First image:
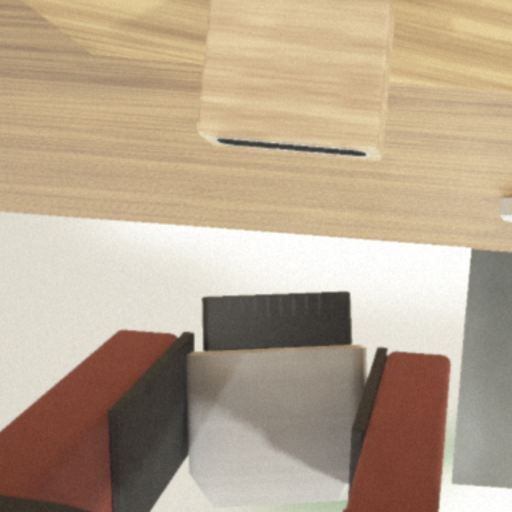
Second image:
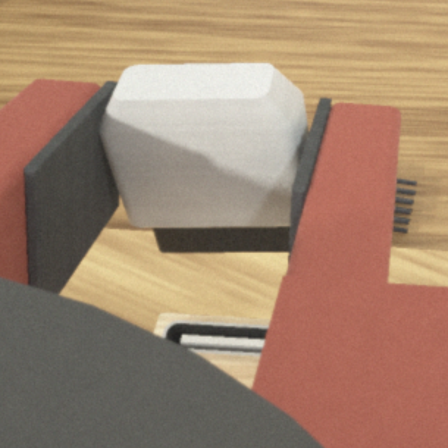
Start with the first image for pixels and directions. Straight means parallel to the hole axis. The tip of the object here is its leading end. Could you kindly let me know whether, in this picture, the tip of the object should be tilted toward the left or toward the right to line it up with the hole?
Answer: The tip should be tilted toward the right.
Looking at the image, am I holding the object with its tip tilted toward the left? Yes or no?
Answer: Yes
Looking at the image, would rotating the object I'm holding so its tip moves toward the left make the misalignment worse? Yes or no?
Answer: Yes
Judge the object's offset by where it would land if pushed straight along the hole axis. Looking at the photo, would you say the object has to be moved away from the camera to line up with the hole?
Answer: No
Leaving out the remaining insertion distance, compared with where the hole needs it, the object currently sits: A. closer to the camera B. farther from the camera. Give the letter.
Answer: B
